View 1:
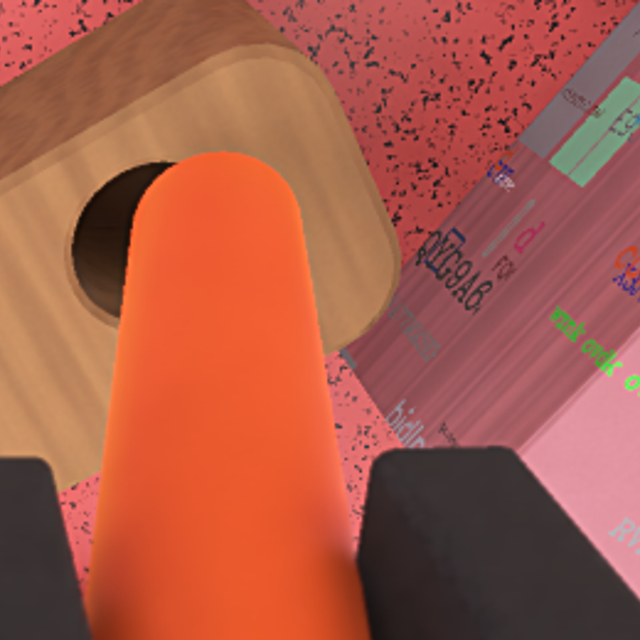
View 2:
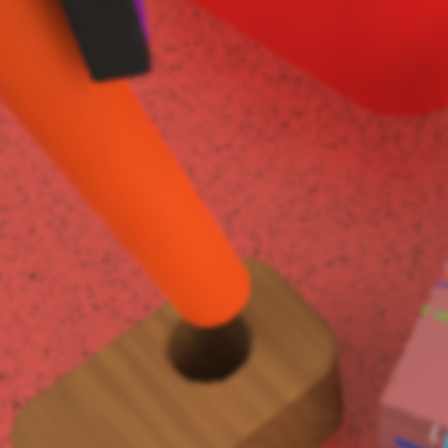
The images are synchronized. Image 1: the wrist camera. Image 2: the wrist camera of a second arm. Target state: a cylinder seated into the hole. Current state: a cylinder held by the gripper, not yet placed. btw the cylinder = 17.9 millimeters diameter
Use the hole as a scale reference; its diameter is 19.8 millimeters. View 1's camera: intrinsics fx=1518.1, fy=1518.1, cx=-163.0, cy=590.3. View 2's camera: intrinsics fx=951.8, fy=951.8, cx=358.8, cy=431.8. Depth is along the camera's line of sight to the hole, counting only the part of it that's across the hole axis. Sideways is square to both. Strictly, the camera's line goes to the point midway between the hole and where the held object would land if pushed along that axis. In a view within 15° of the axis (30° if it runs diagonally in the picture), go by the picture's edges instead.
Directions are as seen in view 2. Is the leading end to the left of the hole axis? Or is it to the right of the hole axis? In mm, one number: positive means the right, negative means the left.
5

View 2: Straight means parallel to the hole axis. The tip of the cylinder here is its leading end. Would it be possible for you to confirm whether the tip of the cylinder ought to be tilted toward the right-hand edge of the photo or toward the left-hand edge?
It ought to be tilted toward the left-hand edge.

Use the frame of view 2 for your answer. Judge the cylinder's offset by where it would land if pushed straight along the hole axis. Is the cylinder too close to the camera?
No.

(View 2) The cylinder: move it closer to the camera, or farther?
Closer
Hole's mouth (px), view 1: [156, 247]
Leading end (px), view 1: [215, 234]
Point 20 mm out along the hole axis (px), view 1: [187, 309]
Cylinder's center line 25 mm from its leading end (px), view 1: [216, 318]
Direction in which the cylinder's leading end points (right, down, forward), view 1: [0.20, -0.52, 0.83]
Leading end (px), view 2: [211, 290]
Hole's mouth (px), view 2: [208, 343]
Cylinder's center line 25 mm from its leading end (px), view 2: [168, 230]
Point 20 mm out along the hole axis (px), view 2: [193, 300]
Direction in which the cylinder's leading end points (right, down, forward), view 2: [0.21, 0.34, 0.92]
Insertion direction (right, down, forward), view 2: [0.02, 0.38, 0.93]
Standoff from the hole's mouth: 13 mm
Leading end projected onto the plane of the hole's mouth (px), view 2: [221, 318]
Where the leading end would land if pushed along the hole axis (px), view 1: [193, 197]
